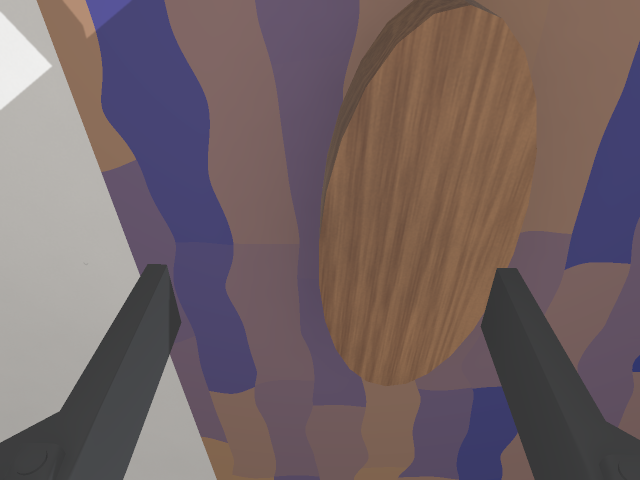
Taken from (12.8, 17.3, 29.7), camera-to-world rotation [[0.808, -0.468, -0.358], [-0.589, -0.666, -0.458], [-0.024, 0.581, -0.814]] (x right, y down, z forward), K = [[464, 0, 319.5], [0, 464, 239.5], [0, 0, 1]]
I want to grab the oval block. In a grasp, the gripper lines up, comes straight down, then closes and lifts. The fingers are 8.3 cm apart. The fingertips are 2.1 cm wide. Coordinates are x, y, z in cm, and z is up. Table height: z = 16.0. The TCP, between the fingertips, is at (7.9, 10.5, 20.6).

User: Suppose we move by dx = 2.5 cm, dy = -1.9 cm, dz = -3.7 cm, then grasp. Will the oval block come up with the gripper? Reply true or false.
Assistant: true
